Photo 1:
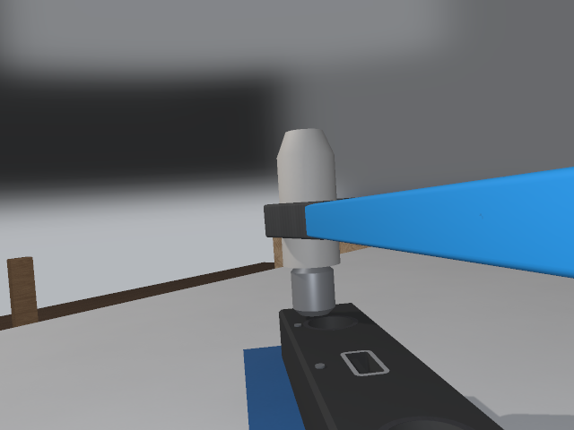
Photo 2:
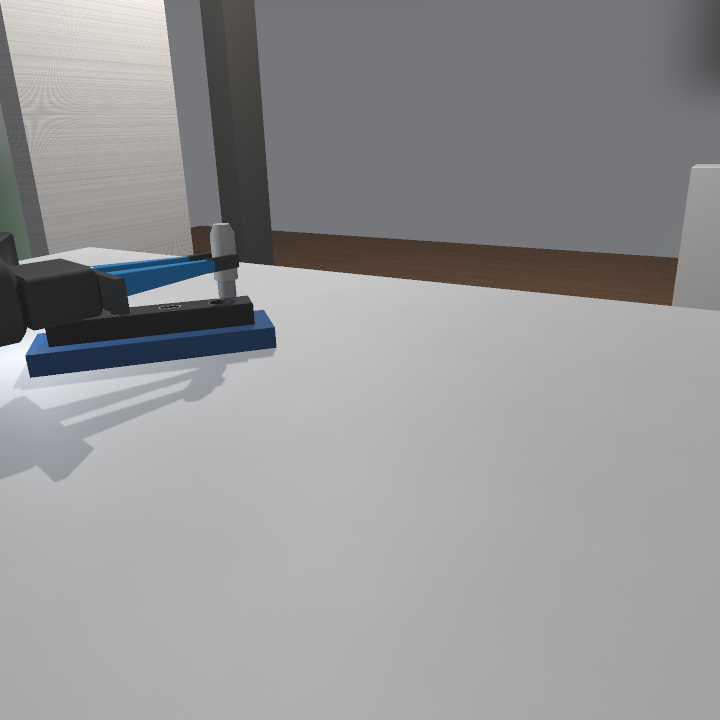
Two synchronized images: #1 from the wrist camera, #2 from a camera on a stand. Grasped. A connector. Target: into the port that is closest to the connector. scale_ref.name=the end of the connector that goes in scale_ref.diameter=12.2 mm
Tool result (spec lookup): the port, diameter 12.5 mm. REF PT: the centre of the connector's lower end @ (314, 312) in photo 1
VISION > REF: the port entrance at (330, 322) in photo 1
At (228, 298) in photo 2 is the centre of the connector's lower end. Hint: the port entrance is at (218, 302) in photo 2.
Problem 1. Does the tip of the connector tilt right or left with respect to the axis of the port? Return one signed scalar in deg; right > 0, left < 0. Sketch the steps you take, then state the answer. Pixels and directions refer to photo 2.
Tip at (228, 298)
50 mm back along its center line: (221, 226)
If it were straight, that would be at (220, 226)
The difference has a component of 0.6 px right
At about 1.51 px/mm, that's 0.6 / 1.51 = 0.4 mm
Its back end leans asin(0.4 / 50) = 0° that way
=> 0
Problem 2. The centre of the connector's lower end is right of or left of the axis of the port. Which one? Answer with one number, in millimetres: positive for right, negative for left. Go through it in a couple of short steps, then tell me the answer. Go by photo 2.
Tip at (228, 298), port at (218, 302)
Gap along the axis ≈ 1.4 mm
Pushed straight in, it lands at (228, 300)
Its miss has a component of 9.6 px right
Scale that way ≈ 1.46 px/mm
Offset = 9.6 / 1.46 = 6.6 mm
=> 6.6
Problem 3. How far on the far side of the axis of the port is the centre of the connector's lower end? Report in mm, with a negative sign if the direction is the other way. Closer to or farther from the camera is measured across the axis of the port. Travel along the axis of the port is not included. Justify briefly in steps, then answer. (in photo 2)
Photo 2: tip at (228, 298), port at (218, 302)
Photo 1: tip at (314, 312), port at (330, 322)
Let g be the gap along the axis, d the offset away from photo 2's camera, and s the offset to the right in photo 2
s ≈ 6.6 mm
In photo 2 it looks 2.3 mm out along the axis: 0.97 g + 0.24 d = 2.3
In photo 1 it looks -4.4 mm across the axis (right is positive): -0.99 d - 0.11 s = -4.4
Solving: g = 1.5 mm, d = 3.7 mm
=> 3.7
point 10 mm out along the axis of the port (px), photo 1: (328, 286)
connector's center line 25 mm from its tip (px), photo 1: (309, 225)
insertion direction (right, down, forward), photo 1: [0.07, 1.00, 0.03]
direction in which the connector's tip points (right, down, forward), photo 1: [0.06, 1.00, 0.02]
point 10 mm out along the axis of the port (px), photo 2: (217, 288)
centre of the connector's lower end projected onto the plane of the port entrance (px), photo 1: (314, 317)
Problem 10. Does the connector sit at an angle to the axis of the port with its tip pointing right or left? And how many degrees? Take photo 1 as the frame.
1° left
